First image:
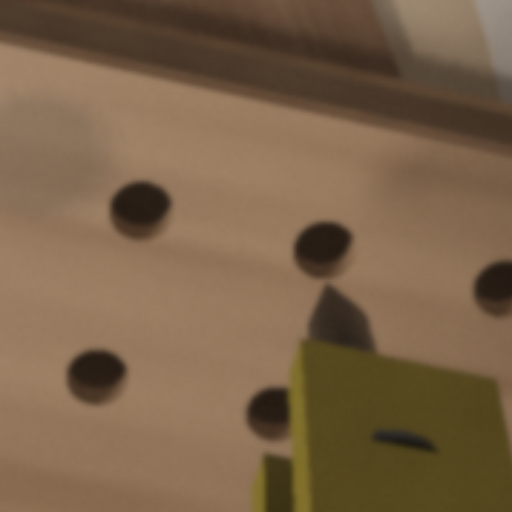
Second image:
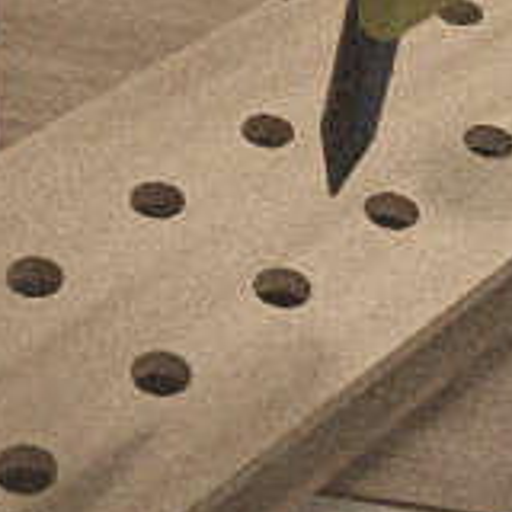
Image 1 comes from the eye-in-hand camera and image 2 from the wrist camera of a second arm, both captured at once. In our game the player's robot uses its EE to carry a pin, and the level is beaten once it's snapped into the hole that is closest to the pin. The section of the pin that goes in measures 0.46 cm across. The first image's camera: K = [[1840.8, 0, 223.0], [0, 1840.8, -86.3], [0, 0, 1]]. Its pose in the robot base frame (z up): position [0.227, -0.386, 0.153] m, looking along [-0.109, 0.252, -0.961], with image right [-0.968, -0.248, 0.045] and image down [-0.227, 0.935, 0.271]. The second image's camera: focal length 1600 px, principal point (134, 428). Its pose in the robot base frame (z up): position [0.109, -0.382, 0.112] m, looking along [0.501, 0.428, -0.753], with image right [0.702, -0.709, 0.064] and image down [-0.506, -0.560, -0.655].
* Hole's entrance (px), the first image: (324, 250)
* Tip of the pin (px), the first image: (327, 287)
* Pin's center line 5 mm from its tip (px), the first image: (335, 317)
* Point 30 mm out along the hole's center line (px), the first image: (368, 449)
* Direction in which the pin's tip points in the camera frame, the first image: [-0.06, -0.24, 0.97]
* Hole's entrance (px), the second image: (282, 287)
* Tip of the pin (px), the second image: (332, 194)
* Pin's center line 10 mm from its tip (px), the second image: (355, 100)
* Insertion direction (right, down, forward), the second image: [-0.06, 0.66, 0.75]
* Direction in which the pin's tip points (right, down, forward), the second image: [-0.08, 0.64, 0.77]
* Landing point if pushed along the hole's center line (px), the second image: (312, 292)
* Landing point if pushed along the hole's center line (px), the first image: (314, 222)
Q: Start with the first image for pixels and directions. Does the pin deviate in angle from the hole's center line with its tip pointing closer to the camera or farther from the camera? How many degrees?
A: 1° farther
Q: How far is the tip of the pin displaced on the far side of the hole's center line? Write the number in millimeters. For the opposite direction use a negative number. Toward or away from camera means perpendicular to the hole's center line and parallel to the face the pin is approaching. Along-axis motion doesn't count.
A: -2.7
